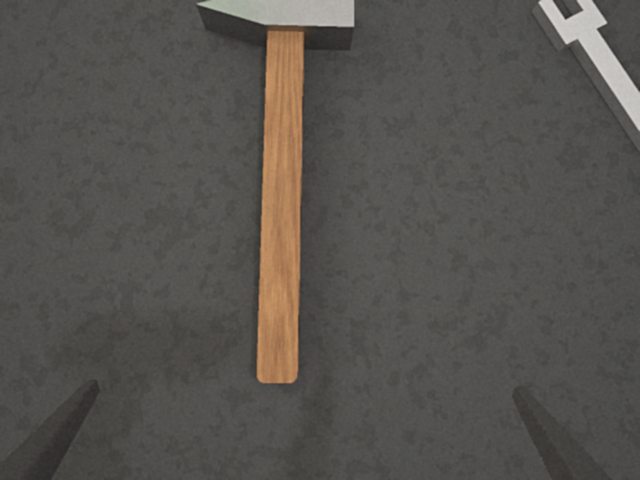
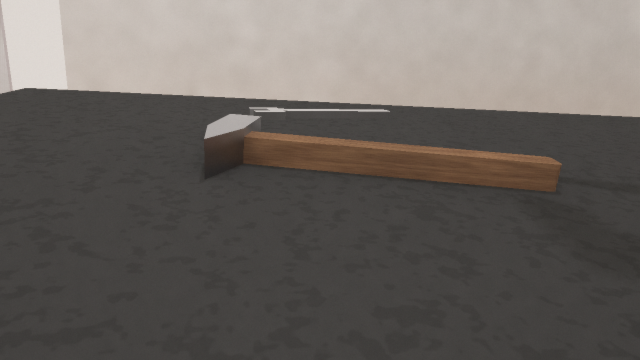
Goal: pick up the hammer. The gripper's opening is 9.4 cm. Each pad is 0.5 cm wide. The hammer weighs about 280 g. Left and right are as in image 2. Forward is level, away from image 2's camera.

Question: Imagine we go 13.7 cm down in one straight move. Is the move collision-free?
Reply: No
